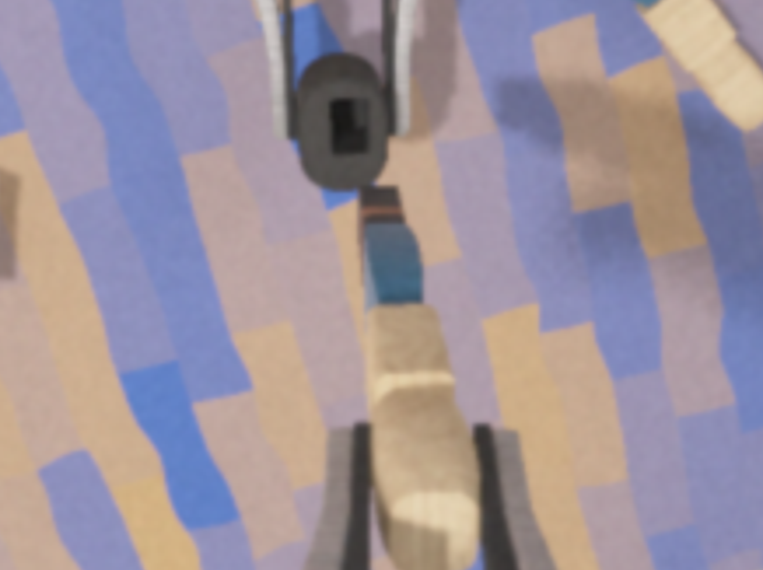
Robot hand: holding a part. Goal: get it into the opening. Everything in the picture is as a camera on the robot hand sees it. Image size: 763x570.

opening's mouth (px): (349, 126)
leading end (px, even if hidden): (377, 214)
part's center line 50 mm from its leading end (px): (401, 347)
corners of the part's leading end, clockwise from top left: (358, 186), (397, 185), (396, 242), (358, 243)
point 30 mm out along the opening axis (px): (356, 179)
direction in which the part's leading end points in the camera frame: [-0.05, -0.34, 0.94]
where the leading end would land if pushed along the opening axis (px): (363, 122)
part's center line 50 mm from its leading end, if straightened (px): (399, 354)
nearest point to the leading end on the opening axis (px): (361, 220)

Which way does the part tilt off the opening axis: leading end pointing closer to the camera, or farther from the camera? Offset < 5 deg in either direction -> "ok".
ok

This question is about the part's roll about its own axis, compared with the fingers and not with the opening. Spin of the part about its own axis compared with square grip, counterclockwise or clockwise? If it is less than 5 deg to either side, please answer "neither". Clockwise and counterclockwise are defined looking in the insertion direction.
neither
